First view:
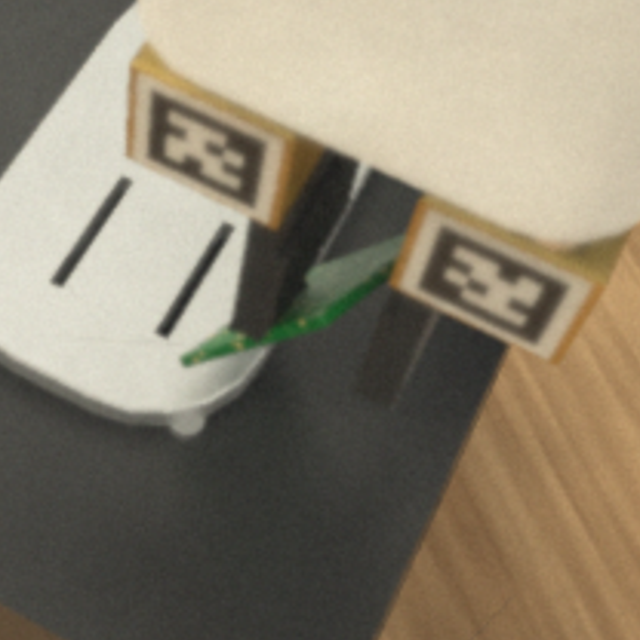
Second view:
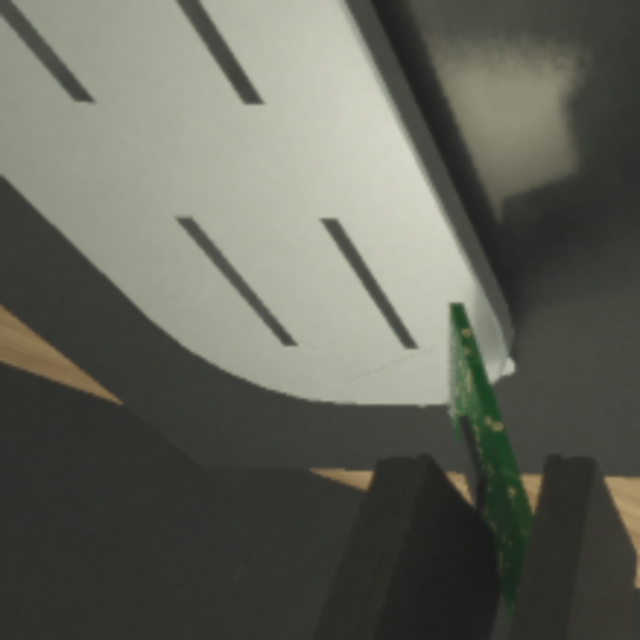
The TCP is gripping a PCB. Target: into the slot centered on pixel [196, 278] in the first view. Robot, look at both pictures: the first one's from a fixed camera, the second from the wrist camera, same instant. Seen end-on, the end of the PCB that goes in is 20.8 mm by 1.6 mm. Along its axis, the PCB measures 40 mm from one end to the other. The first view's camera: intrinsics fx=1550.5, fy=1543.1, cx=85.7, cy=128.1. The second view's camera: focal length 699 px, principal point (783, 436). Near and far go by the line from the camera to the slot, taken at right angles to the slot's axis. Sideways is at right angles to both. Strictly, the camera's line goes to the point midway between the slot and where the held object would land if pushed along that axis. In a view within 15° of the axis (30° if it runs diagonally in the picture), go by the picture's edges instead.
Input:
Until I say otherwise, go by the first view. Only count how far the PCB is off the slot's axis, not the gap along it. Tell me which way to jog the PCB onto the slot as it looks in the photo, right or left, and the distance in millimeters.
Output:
Left, 6.5 millimeters

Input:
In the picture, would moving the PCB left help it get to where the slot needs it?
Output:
Yes

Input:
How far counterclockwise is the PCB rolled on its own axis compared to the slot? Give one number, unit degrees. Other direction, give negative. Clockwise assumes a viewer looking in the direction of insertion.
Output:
-22

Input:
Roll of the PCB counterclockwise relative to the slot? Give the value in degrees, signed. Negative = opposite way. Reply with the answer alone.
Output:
-22

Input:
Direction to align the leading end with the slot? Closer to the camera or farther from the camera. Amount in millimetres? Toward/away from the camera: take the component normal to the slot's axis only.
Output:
9.4 mm farther

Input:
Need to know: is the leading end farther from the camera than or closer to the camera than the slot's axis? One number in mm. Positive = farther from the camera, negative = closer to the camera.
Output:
-9.4

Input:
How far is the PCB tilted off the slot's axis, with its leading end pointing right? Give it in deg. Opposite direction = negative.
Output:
-23

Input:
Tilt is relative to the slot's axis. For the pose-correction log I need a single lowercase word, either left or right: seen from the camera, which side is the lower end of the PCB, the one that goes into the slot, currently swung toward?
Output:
left

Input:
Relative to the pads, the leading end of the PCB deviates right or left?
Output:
Left

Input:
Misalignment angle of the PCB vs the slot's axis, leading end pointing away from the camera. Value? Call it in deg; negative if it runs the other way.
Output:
18

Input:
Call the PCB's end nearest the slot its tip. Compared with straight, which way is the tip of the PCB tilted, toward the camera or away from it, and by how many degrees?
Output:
Away from the camera, 18°

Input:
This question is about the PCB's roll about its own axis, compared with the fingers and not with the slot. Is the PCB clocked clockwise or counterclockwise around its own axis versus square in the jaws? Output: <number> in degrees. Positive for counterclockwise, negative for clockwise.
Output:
-23
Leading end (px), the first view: (238, 321)
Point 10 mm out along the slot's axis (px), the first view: (200, 240)
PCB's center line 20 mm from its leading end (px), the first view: (307, 298)
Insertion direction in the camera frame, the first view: [0.00, 0.60, 0.80]
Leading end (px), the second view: (455, 360)
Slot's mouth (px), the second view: (374, 290)
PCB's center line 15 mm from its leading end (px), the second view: (484, 456)
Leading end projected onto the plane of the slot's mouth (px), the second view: (468, 328)
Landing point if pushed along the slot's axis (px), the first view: (235, 342)

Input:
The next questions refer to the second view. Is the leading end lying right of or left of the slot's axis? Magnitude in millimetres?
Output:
11.4 mm right

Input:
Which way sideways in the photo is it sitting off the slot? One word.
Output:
right
